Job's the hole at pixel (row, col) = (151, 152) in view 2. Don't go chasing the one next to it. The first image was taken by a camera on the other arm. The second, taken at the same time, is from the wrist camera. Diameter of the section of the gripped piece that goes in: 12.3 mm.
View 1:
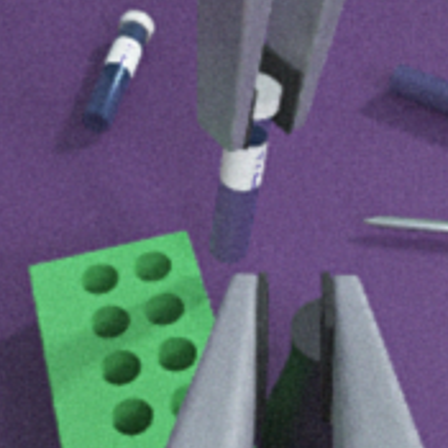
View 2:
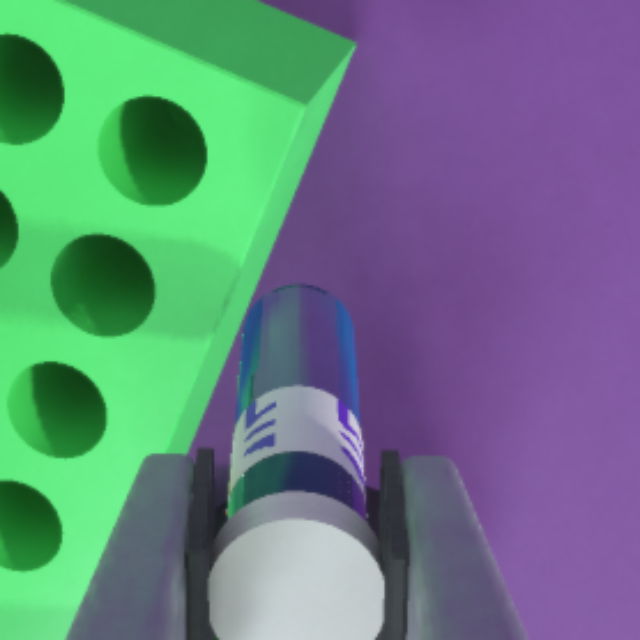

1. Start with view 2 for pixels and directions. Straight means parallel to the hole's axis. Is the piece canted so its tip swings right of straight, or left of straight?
Left
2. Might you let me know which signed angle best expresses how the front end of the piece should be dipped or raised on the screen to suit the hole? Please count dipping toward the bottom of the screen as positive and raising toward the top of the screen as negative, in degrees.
-2°
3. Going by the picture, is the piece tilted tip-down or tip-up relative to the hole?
tip-down
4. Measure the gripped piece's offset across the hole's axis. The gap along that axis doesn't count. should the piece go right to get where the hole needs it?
no
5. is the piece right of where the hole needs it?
yes
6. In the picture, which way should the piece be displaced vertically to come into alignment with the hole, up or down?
Up
